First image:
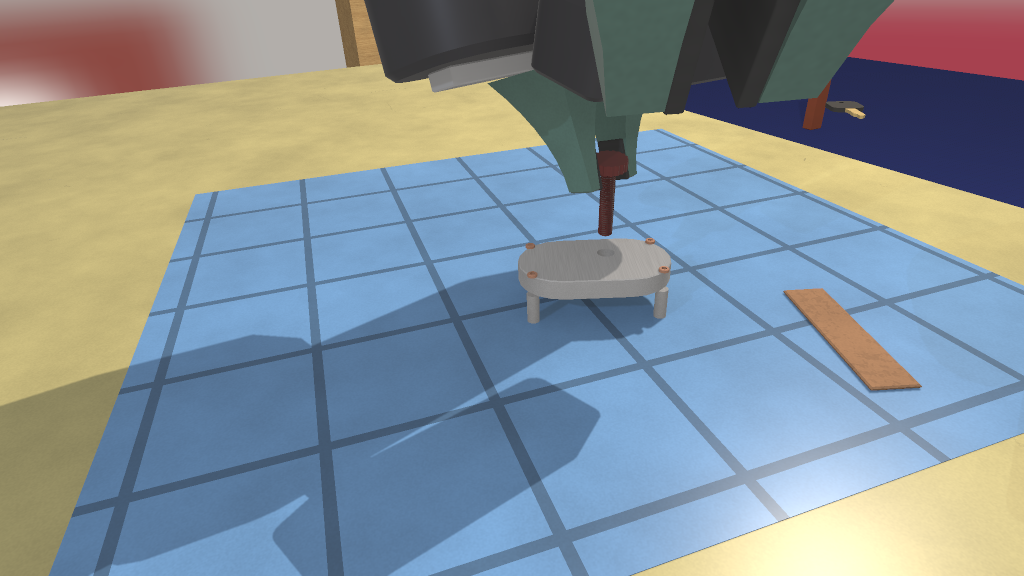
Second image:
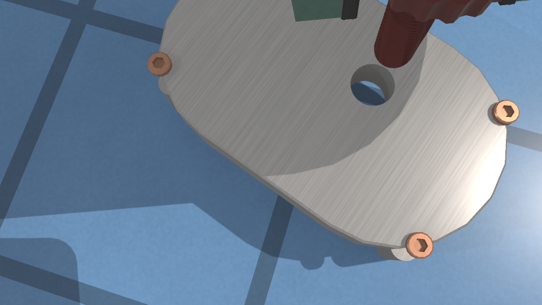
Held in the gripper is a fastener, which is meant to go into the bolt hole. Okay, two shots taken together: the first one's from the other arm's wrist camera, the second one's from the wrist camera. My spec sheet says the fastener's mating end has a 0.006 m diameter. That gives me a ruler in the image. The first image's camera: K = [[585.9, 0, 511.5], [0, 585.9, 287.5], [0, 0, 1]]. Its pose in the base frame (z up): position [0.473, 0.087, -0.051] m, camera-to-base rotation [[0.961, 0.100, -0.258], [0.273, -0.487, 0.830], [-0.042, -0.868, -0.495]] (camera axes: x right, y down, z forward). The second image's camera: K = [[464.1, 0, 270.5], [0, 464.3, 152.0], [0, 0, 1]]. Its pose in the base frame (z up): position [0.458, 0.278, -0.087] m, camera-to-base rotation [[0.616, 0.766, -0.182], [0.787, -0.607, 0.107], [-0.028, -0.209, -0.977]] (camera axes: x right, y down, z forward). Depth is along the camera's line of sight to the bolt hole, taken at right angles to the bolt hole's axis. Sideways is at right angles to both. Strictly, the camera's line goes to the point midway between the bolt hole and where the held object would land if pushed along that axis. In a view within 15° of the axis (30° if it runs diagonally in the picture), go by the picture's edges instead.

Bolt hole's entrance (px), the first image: (605, 252)
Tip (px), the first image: (605, 232)
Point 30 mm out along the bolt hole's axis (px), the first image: (608, 183)
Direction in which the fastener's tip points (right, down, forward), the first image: [0.05, 0.79, 0.61]
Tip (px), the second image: (393, 49)
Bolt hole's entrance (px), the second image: (372, 84)
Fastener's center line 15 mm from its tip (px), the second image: (411, 10)
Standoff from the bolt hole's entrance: 0.0076 m
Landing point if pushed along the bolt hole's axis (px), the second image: (382, 69)
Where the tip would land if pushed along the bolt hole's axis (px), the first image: (604, 249)

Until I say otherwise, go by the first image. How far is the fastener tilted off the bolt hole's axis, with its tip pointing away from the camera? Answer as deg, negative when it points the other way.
8

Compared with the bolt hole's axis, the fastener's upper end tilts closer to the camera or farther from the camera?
Closer

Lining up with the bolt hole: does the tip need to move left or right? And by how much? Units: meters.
Right, 0.0006 m

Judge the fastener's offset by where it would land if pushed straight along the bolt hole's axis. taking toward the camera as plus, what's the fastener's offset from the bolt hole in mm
-3.2 mm

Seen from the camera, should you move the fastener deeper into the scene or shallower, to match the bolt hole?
Shallower

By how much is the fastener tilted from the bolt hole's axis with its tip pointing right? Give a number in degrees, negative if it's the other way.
-1

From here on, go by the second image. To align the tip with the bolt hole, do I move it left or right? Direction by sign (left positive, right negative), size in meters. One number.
0.0003

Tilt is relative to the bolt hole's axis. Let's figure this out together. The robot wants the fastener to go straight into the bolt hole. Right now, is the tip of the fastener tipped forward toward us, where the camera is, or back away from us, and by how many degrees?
Back away from us, 8 degrees.

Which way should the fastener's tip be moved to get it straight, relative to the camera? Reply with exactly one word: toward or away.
toward
